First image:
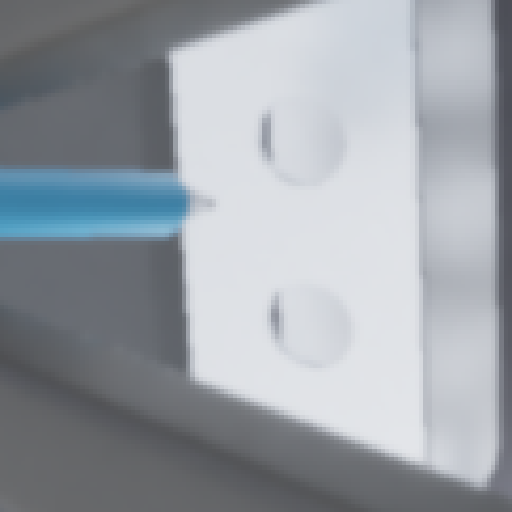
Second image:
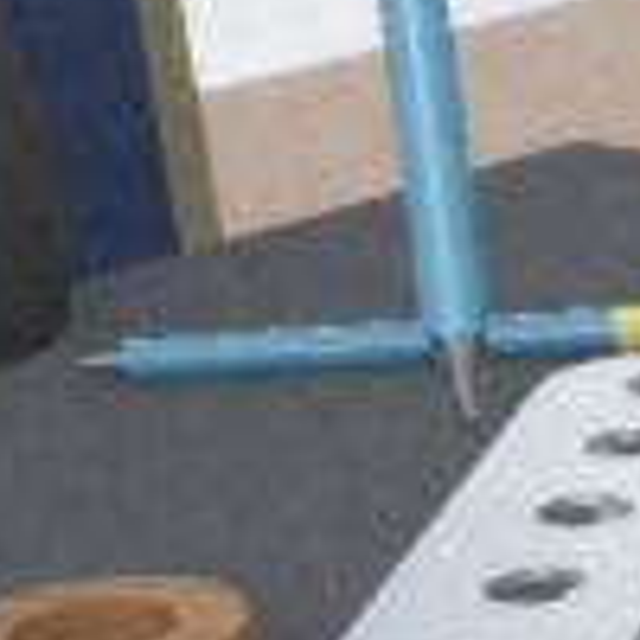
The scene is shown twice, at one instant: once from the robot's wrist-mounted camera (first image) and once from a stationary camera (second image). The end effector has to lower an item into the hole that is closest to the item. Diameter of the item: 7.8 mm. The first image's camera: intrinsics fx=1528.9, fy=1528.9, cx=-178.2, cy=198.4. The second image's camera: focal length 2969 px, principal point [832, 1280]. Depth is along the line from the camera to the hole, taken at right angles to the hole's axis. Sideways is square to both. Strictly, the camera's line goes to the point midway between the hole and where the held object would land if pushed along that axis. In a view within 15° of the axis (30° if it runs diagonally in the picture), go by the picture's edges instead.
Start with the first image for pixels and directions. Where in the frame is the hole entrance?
[300, 141]
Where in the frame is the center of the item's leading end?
[213, 203]
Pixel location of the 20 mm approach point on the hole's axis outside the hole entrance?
[236, 178]
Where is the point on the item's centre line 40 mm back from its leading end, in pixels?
[29, 203]
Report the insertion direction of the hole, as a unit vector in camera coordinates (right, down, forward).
[0.64, -0.27, 0.72]
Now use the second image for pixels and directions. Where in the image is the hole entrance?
[534, 585]
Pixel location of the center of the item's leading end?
[471, 442]
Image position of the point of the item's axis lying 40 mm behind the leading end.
[422, 72]
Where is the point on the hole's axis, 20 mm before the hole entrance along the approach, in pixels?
[513, 420]
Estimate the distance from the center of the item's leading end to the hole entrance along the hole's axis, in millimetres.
19 mm
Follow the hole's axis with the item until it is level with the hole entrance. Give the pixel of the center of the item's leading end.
[492, 598]
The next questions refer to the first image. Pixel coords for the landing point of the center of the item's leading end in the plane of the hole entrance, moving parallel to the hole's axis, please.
[273, 168]
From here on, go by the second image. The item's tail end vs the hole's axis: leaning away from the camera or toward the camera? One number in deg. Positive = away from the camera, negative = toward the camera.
+16
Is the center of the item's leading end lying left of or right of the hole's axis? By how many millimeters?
left, 5 mm
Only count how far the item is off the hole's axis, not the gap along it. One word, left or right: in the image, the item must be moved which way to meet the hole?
right
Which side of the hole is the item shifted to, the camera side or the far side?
The camera side, 3 mm.
